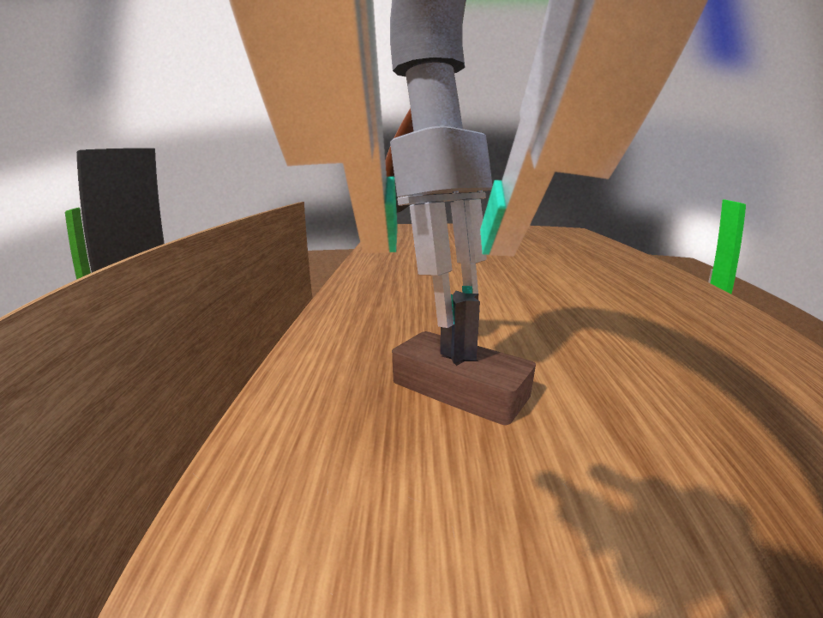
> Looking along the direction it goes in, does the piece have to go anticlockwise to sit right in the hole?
Yes

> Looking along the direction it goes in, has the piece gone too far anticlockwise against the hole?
No
